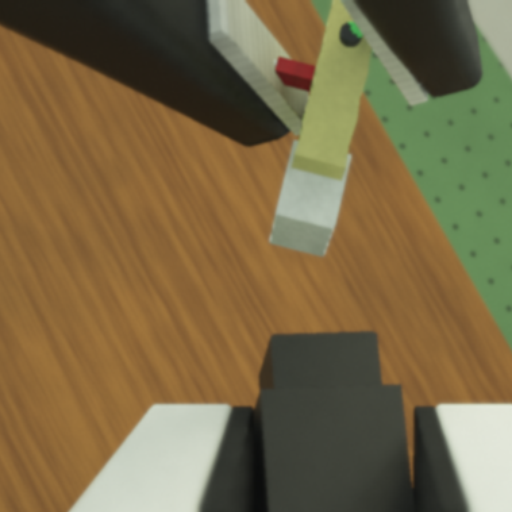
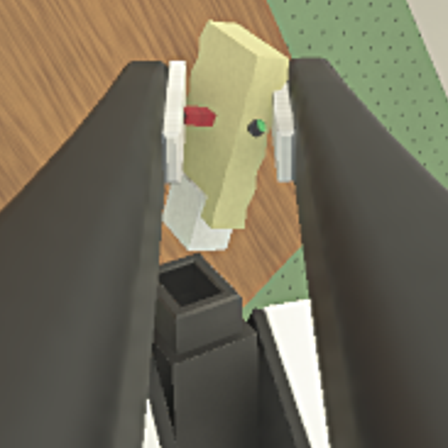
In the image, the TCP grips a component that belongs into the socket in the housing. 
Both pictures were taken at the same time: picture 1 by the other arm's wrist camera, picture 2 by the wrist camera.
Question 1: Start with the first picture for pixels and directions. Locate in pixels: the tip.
(300, 236)
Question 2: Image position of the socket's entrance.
(314, 351)
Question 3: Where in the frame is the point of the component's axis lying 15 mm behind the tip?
(332, 104)
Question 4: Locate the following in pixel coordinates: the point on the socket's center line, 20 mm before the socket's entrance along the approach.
(299, 172)
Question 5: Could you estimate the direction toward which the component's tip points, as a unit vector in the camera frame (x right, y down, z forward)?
[-0.21, 0.94, -0.28]
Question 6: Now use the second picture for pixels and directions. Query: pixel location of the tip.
(193, 235)
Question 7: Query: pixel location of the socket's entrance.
(187, 282)
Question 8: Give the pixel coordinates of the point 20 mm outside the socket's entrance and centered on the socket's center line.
(182, 156)
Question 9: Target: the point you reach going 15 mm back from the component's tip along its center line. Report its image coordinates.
(221, 133)
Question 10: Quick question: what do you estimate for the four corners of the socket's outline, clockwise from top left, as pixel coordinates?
(153, 273), (193, 260), (222, 291), (181, 305)
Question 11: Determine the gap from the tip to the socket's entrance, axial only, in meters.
0.0106 m
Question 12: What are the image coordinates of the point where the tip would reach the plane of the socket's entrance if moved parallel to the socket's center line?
(195, 302)
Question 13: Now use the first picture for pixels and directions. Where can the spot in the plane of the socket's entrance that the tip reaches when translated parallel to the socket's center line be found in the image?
(309, 337)
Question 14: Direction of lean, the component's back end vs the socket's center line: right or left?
right
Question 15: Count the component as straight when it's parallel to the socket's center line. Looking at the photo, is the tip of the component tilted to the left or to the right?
To the left.
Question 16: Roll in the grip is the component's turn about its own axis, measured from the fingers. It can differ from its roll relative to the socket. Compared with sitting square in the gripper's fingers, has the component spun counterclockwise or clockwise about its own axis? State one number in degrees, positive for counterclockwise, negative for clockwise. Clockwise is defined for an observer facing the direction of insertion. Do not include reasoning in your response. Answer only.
30
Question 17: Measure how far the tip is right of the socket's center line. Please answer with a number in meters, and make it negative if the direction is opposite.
-0.0005
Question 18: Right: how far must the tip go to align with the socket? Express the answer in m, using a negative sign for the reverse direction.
0.0005
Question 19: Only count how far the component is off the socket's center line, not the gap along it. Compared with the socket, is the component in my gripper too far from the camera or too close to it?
It's too close to the camera.
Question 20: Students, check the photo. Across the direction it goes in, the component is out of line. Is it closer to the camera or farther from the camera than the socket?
Closer
